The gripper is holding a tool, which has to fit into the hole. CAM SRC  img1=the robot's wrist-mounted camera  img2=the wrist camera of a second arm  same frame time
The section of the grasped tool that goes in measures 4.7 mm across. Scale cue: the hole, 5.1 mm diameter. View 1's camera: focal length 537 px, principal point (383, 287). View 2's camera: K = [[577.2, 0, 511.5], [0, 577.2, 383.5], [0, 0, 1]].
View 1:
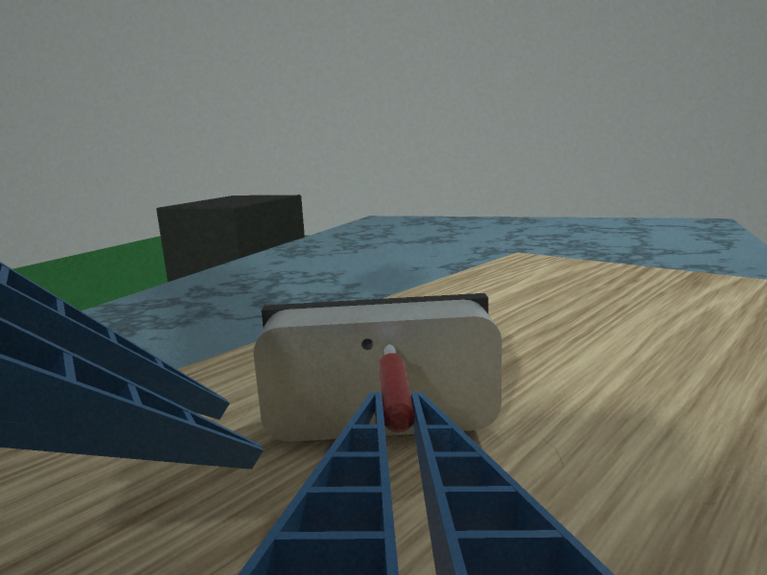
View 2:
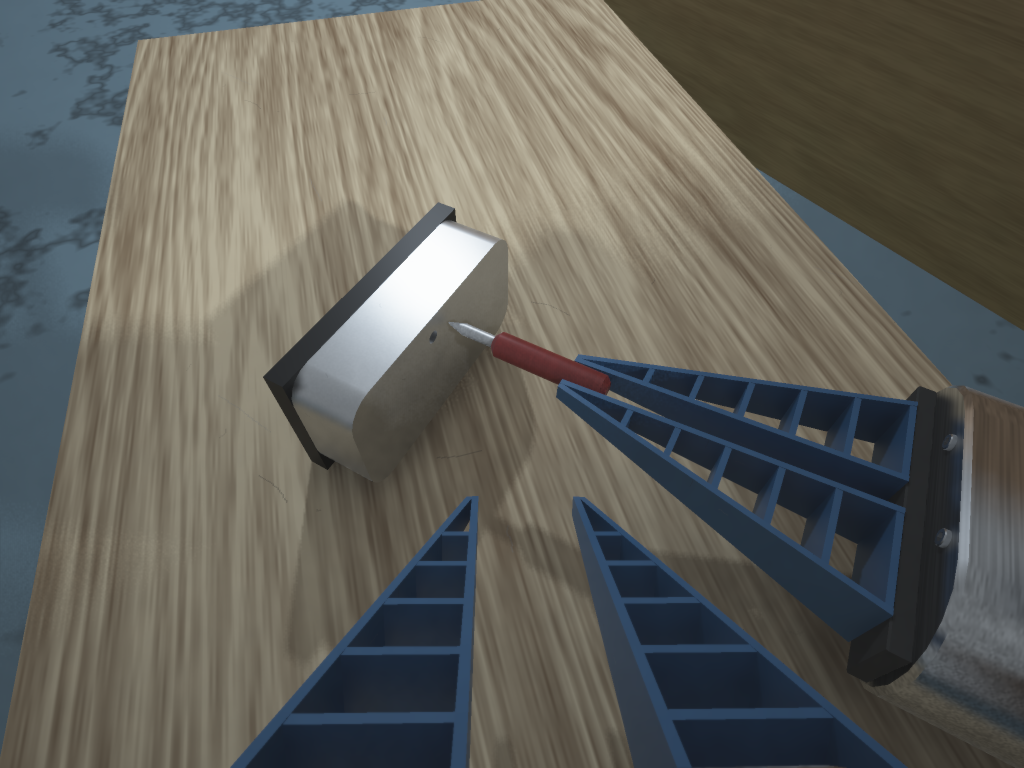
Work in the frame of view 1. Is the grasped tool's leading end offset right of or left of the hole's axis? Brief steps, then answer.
Tip at (389, 344), hole at (367, 344)
Gap along the axis ≈ 1.1 mm
Pushed straight in, it lands at (388, 343)
Its miss has a component of 21.3 px right
Scale that way ≈ 2.37 px/mm
Offset = 21.3 / 2.37 = 9.0 mm
Answer: right
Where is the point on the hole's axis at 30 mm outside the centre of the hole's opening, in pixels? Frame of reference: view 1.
(368, 373)
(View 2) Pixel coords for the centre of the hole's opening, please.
(433, 337)
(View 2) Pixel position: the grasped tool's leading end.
(448, 322)
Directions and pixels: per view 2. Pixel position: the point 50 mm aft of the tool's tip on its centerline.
(568, 373)
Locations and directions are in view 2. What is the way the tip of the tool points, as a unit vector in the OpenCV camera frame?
[-0.88, -0.39, 0.28]
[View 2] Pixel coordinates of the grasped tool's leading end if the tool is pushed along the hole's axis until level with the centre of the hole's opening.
(446, 321)
